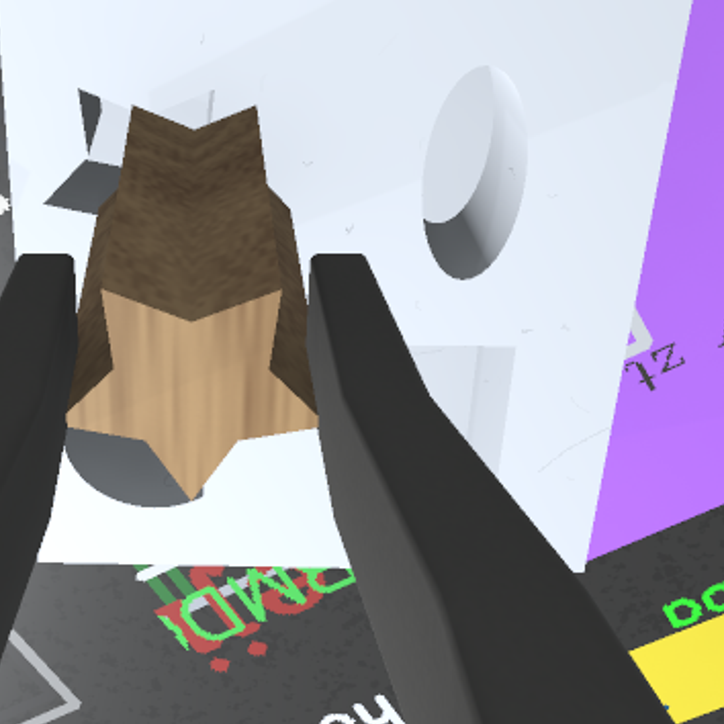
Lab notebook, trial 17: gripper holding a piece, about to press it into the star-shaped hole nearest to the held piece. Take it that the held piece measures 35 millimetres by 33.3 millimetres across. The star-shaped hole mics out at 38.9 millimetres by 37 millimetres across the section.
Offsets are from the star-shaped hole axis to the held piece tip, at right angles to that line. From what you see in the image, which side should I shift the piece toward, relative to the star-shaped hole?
The left

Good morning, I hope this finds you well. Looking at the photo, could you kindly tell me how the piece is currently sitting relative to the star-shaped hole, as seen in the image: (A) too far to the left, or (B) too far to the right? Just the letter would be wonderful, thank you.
B

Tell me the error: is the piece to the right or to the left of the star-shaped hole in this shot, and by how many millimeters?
To the right, 8 millimeters

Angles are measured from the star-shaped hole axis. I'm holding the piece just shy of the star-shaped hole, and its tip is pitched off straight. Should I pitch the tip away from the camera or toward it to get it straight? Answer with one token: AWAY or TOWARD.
AWAY

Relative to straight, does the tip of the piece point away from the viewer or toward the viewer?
toward

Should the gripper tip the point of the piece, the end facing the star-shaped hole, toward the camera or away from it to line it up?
Away from it
